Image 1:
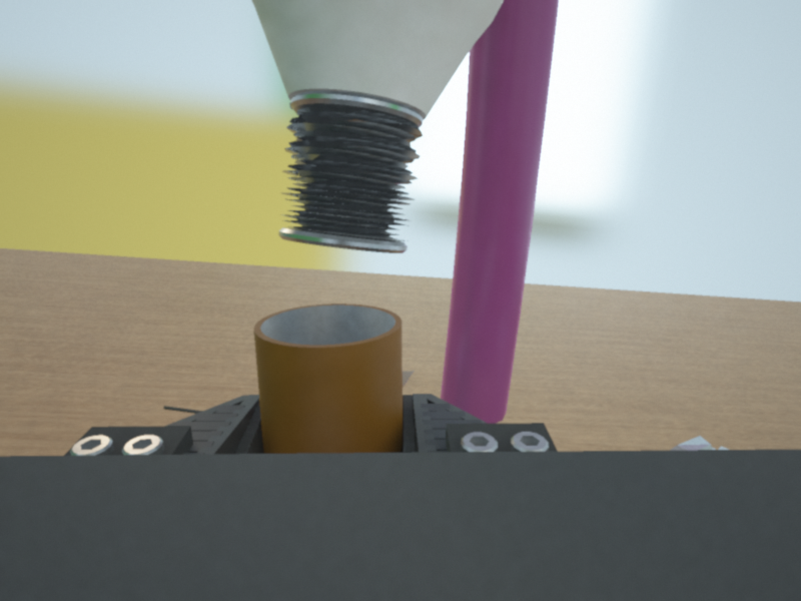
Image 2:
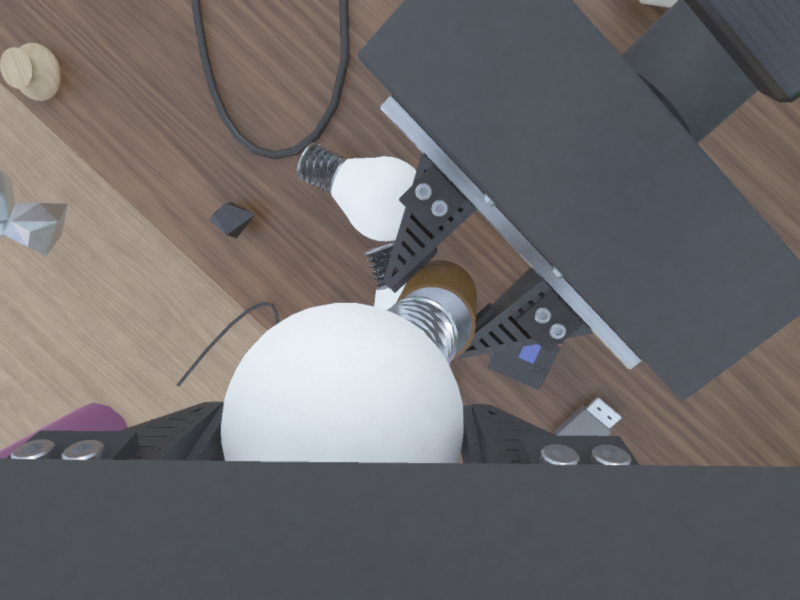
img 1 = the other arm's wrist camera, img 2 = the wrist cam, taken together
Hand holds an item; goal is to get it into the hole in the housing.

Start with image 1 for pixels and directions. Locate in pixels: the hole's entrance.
(329, 322)

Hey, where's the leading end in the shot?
(343, 245)

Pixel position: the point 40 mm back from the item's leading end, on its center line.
(366, 30)

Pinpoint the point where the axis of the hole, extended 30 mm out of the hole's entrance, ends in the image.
(322, 170)

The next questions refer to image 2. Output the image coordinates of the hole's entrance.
(432, 324)

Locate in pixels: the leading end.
(420, 333)

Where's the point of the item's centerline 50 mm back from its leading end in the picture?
(358, 405)

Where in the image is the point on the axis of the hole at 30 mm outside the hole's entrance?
(422, 359)

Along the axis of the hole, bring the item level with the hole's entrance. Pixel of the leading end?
(425, 317)

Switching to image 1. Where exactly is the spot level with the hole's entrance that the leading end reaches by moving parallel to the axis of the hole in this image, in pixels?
(346, 322)

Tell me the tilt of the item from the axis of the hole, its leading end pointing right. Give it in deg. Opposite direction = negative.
-8

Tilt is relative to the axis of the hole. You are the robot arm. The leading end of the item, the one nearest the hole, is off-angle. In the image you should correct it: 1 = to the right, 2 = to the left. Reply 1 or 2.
1

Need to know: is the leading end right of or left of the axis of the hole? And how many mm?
Right, 3.4 mm

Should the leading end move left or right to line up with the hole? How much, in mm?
Left, 3.4 mm

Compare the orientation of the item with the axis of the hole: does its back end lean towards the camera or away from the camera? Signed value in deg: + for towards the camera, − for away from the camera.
-6

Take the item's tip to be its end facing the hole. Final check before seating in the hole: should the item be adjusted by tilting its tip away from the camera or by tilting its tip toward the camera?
It should be adjusted by tilting its tip 6° away from the camera.

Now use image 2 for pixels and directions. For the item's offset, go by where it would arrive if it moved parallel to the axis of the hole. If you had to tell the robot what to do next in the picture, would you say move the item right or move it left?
I'd say move it right.

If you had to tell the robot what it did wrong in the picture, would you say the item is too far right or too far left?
I'd say it's too far left.

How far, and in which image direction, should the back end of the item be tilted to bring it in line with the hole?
10° to the right

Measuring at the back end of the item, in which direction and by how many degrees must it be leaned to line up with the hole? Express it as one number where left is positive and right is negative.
-10°
